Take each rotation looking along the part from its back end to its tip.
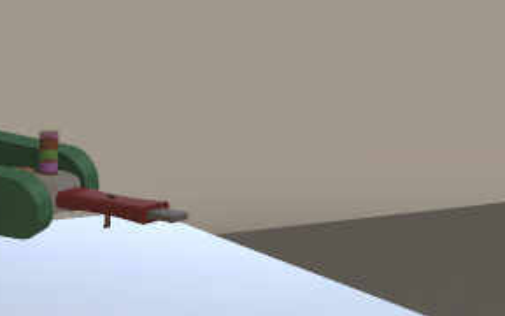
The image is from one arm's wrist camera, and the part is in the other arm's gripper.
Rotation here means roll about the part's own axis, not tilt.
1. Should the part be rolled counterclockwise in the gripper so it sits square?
No
